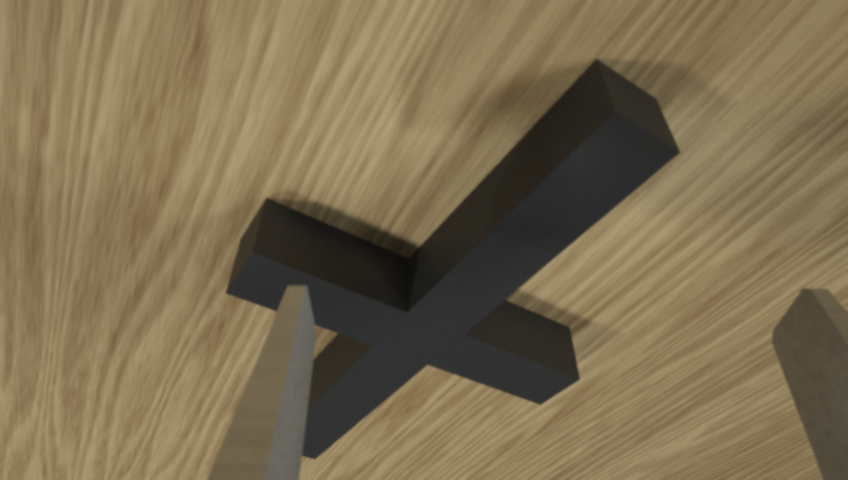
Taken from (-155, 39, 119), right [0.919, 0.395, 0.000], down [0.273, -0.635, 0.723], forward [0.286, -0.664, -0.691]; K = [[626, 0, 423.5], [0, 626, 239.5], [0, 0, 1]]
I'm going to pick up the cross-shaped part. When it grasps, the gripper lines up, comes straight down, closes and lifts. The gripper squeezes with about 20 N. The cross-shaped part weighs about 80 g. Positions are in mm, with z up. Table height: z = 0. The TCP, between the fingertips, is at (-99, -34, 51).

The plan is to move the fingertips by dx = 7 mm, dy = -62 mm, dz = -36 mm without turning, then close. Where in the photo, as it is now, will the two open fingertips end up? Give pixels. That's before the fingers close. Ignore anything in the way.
(292, 334) and (588, 336)

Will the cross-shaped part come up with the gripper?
Yes.
